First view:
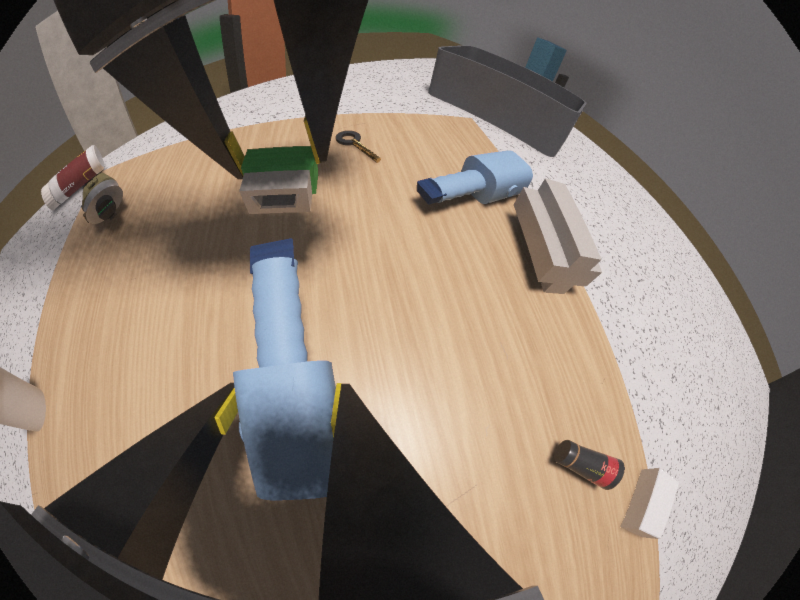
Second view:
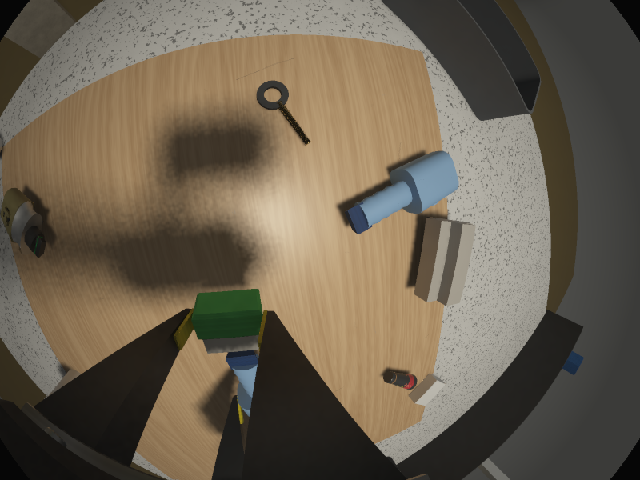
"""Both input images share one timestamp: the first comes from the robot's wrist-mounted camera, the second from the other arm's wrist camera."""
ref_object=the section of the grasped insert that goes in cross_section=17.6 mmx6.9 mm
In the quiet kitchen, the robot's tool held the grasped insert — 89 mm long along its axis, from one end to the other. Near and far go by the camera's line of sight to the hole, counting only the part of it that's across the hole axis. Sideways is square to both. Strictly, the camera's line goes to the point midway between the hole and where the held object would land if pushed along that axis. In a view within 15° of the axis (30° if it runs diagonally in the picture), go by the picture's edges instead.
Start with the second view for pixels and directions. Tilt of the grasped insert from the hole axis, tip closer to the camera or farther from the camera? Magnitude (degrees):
closer, 1 degree
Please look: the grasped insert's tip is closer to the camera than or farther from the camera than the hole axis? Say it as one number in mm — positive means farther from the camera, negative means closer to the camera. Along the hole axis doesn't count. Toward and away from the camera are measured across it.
6.4
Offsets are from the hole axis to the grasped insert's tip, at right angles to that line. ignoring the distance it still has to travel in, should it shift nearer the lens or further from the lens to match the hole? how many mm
nearer the lens, 6.4 mm
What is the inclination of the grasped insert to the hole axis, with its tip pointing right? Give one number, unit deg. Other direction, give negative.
-8
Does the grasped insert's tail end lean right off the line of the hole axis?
yes
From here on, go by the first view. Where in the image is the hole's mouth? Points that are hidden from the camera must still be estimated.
(275, 201)
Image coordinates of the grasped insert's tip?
(273, 245)
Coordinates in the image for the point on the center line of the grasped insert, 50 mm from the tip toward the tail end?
(284, 376)
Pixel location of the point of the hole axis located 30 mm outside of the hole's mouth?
(265, 270)
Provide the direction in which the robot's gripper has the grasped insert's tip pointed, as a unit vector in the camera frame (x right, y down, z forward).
[-0.19, -0.95, 0.24]
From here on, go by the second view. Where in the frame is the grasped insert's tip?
(240, 352)
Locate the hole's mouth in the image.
(235, 339)
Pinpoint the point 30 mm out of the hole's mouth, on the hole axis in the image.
(244, 374)
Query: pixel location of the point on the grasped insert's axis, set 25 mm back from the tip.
(251, 375)
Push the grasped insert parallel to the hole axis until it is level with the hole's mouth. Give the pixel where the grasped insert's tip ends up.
(234, 330)
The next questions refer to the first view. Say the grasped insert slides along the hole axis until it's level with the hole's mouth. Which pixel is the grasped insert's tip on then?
(278, 210)
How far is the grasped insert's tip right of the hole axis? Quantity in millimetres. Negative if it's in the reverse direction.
1.9
